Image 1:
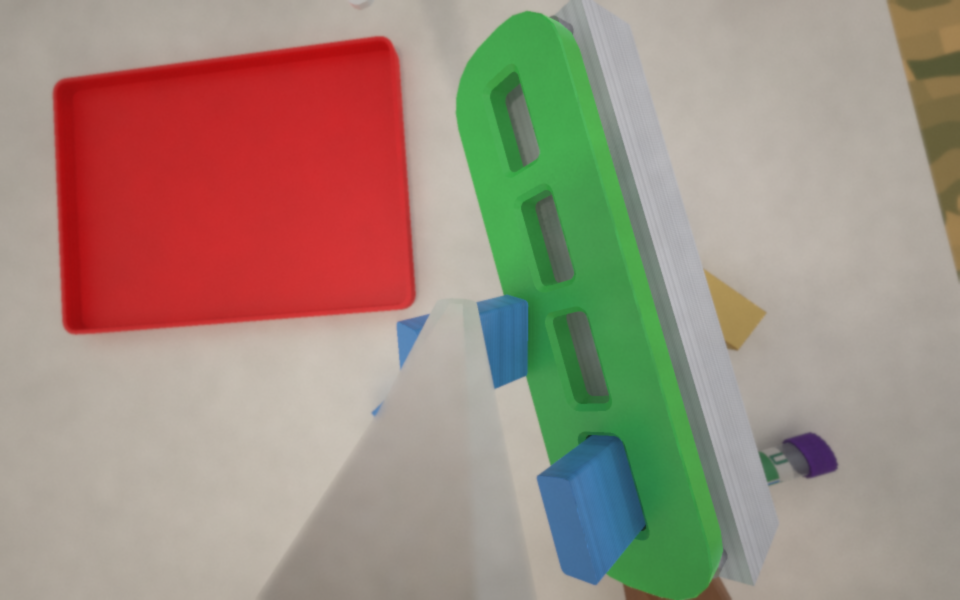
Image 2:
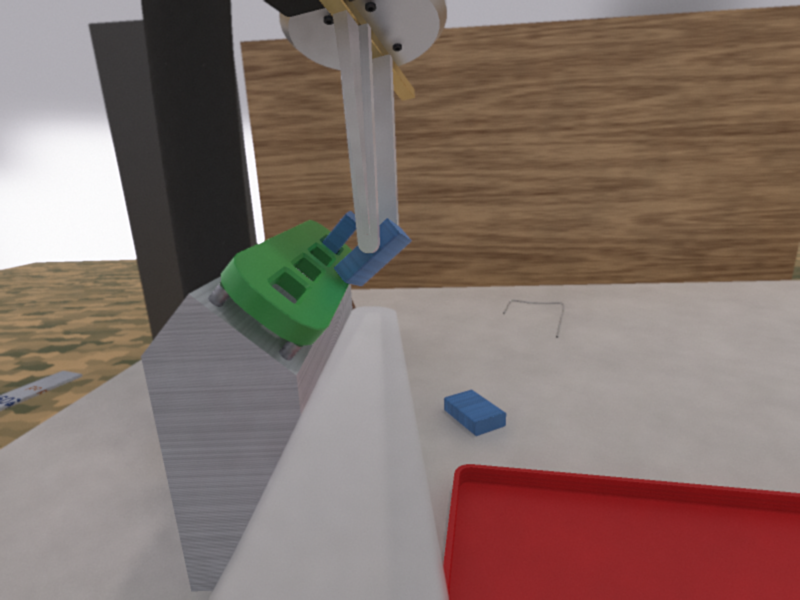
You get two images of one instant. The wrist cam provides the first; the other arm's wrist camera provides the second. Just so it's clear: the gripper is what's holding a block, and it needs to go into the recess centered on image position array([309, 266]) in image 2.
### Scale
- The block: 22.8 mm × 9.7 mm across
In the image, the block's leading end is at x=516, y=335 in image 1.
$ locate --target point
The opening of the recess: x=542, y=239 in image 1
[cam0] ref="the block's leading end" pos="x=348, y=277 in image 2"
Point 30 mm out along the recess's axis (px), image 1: x=454, y=248
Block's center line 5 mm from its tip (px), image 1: x=502, y=339
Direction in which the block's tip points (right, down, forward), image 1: [0.79, -0.19, 0.59]
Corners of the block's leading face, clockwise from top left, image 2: x=332, y=267, x=351, y=272, x=362, y=286, x=345, y=283
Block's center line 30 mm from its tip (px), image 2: x=393, y=235
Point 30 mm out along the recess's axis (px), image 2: x=353, y=213
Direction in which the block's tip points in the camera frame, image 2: [-0.74, 0.65, 0.18]
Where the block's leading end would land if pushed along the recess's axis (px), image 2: x=346, y=279
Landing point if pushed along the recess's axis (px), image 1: x=519, y=334
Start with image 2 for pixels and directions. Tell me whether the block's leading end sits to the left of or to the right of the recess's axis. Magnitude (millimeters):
Right, 16.5 mm
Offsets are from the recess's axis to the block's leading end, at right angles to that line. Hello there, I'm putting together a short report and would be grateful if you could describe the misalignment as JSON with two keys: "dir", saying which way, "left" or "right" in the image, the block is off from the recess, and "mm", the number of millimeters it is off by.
{"dir": "right", "mm": 16.5}
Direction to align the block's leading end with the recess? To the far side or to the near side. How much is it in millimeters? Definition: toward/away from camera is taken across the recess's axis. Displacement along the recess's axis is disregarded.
Near side, 23.1 mm
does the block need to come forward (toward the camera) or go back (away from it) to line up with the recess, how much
forward, 23.1 mm
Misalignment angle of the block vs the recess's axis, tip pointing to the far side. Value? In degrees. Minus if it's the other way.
-1
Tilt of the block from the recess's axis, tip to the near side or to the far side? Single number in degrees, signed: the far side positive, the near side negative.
-1
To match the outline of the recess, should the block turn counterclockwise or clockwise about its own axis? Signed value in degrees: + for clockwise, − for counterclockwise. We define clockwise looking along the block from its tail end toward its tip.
-24
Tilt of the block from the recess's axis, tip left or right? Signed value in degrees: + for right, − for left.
-7
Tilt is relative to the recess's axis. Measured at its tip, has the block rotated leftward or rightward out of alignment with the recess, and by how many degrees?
Leftward, 7°
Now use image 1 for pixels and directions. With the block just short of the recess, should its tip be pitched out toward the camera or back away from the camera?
Back away from the camera
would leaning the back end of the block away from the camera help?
no
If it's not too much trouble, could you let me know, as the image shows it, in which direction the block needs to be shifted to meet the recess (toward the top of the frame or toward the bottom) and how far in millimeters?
Toward the top of the frame, 23.8 mm
